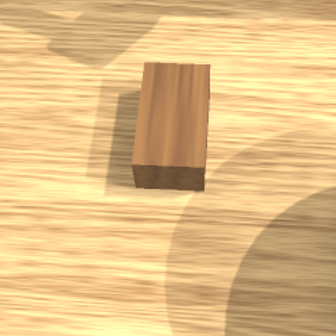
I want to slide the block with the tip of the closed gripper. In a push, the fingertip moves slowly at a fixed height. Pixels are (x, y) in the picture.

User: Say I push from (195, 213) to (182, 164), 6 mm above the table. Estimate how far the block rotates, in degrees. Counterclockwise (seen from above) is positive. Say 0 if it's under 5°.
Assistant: 0
